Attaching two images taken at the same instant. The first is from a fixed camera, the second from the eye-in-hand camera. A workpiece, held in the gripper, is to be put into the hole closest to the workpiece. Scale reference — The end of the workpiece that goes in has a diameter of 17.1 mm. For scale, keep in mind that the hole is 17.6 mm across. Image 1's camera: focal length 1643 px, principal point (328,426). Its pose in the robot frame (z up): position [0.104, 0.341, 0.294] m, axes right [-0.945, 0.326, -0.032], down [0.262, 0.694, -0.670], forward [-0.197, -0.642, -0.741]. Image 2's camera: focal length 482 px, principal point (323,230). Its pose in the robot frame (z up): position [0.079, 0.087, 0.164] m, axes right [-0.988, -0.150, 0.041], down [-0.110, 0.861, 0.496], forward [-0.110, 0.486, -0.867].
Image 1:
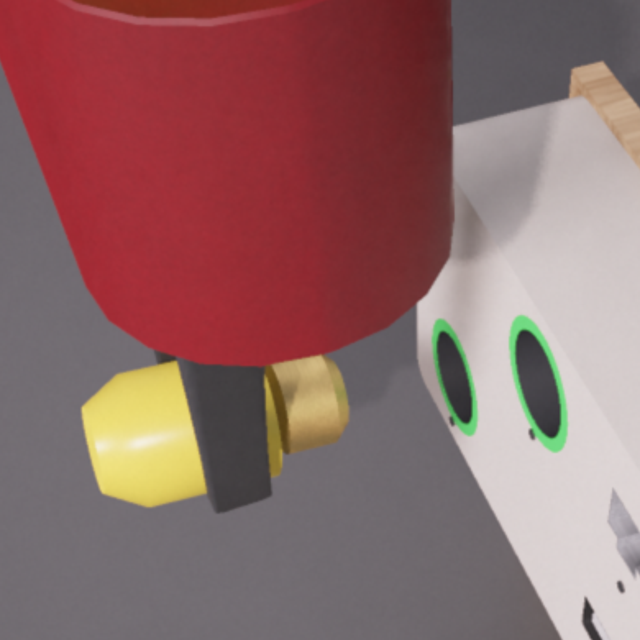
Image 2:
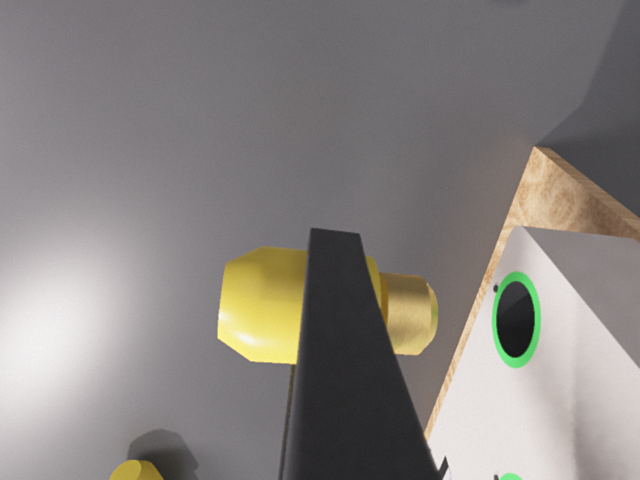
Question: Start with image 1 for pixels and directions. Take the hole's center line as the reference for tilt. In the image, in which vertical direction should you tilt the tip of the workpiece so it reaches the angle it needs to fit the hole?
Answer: Up

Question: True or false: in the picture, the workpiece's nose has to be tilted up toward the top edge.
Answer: True

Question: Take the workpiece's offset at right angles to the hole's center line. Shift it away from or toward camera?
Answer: Away

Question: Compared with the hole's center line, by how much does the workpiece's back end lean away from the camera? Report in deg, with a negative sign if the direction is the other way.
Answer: -1

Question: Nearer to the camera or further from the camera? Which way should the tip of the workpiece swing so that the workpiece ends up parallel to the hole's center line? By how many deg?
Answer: nearer, 1°
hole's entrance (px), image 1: (454,377)
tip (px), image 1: (338,392)
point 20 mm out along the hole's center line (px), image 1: (350,406)
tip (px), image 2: (427,315)
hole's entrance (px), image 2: (514,319)
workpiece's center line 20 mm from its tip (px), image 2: (337,308)
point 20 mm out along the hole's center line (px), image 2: (430,311)
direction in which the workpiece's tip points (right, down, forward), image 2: [0.98, 0.10, 0.15]
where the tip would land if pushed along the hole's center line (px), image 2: (521,324)
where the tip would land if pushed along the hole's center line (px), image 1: (452,361)
